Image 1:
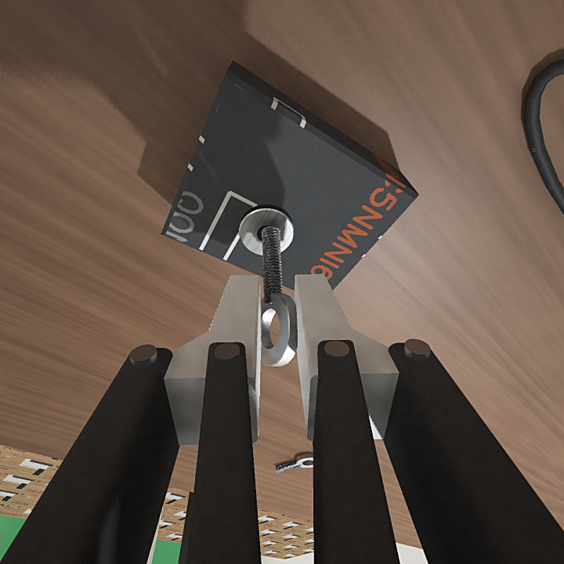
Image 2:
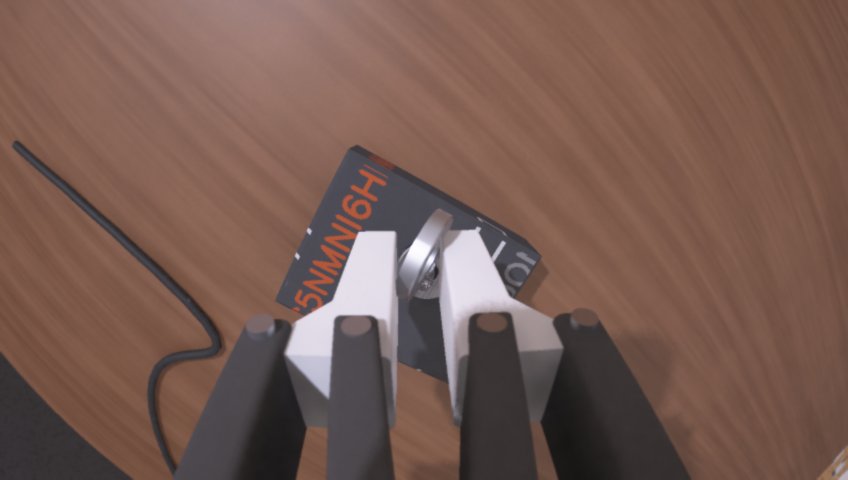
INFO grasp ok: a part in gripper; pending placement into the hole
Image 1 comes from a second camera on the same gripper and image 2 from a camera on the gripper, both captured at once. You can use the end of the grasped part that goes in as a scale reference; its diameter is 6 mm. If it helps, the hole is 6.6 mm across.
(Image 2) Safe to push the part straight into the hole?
Not yet. Swing the part's back end 32.2 degrees away from the viewer, pivoting on its tip. Shift the part 2 mm to the right and 2 mm toward the viewer. Then slide it straight in.

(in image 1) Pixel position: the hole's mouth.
(266, 234)

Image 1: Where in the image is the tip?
(270, 230)

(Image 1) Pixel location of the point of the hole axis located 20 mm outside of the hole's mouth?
(266, 271)

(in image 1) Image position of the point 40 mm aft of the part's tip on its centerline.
(275, 357)

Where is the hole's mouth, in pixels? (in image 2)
(427, 271)

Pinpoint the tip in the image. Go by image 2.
(423, 281)

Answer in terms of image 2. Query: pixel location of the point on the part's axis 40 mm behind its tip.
(424, 246)

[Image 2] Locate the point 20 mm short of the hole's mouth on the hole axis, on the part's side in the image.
(431, 300)

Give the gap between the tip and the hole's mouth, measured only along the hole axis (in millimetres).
2 mm

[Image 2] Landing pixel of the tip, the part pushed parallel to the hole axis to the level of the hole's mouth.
(422, 279)

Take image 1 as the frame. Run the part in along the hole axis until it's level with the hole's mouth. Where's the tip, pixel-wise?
(270, 227)

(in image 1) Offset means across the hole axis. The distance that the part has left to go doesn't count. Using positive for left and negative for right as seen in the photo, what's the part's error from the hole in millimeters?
-1 mm

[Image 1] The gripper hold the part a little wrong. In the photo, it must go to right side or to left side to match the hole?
Left side
